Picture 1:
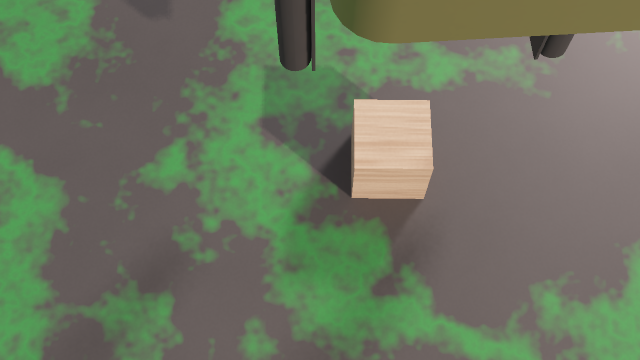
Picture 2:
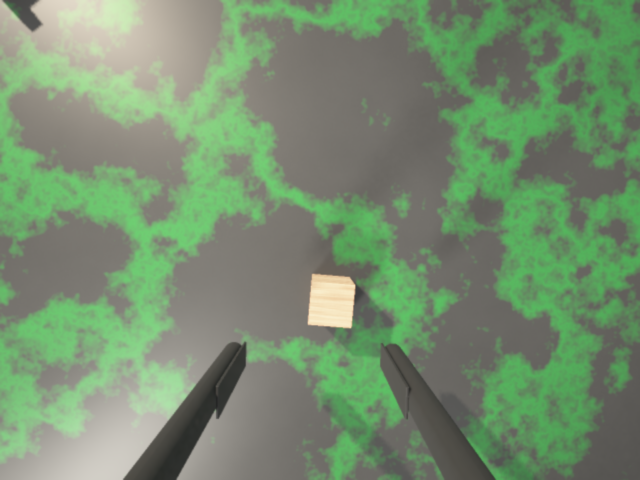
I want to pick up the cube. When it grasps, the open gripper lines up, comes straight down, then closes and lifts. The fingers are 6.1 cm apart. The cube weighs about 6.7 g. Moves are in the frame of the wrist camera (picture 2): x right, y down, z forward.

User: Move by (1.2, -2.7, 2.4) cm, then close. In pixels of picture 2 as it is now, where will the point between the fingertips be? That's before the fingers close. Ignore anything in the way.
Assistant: (337, 286)

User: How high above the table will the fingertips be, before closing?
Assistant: 1.4 cm

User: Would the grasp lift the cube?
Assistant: Yes.
